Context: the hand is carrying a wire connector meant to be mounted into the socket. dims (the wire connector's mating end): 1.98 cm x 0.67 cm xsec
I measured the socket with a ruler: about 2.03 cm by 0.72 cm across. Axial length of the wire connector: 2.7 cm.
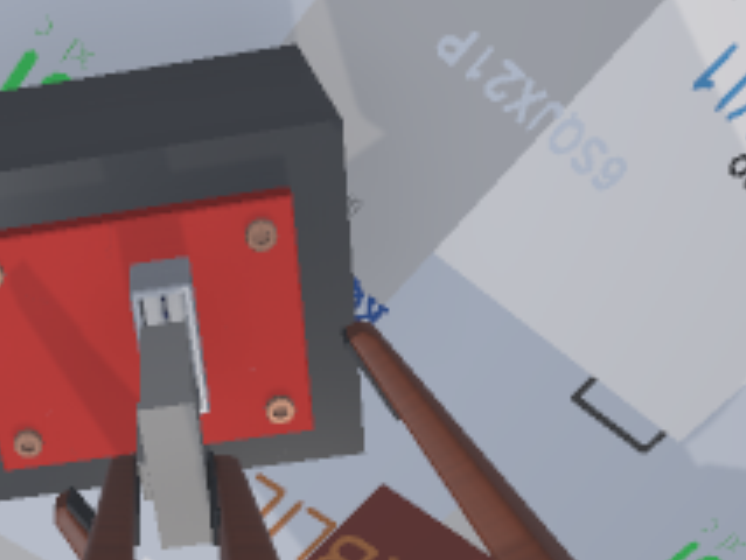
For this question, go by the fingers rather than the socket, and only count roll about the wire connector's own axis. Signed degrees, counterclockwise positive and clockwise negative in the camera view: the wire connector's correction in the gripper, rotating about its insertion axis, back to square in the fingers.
-9°
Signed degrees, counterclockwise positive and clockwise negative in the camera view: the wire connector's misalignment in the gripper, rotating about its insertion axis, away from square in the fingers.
9°
